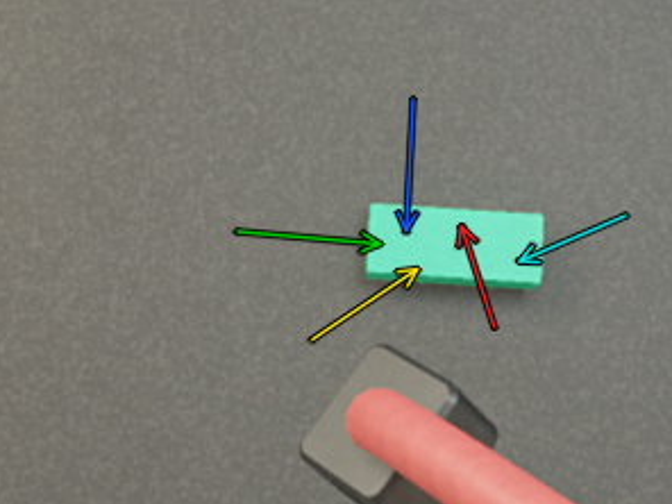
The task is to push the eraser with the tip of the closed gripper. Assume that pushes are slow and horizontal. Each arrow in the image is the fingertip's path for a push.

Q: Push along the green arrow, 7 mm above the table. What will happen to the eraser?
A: It slides along with almost no turn.
